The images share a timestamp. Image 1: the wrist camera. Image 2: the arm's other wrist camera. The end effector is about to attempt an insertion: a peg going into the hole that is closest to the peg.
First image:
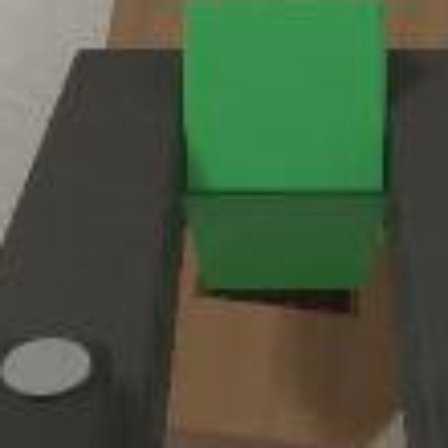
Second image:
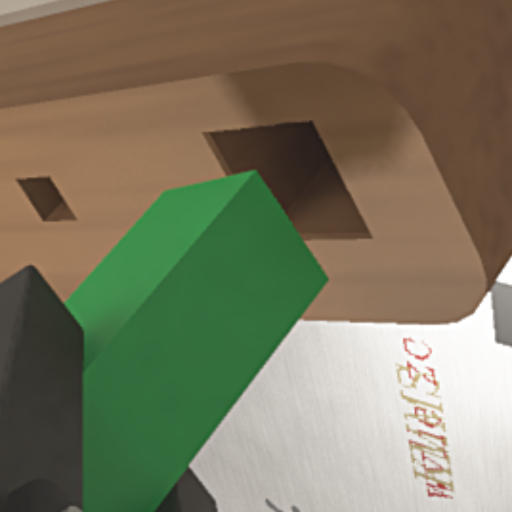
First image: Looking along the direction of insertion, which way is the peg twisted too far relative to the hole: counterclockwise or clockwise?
counterclockwise
